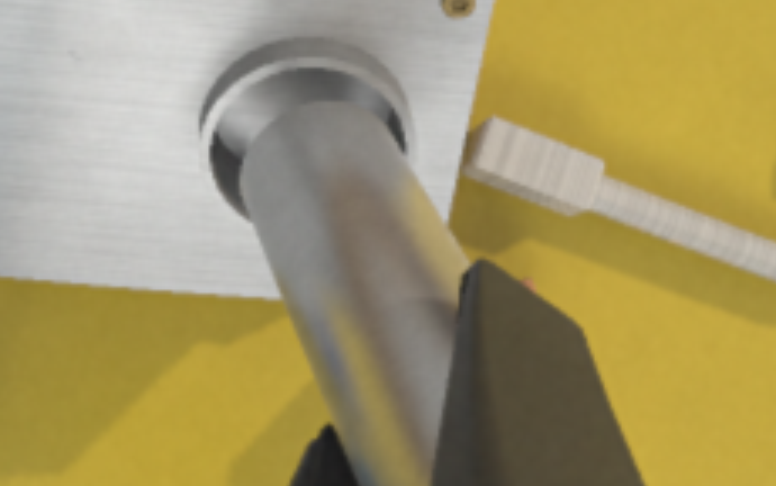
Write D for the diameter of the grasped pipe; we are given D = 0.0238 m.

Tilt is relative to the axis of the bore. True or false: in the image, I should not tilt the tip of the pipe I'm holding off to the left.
True
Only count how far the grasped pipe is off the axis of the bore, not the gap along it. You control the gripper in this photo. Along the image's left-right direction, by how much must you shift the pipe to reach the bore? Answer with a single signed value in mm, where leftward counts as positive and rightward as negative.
+1.3 mm
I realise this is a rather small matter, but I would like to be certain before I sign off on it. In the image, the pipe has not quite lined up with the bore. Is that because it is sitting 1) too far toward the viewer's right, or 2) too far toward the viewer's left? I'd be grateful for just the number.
1
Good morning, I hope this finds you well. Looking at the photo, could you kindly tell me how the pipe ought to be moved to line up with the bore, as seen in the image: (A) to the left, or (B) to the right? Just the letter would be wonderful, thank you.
A
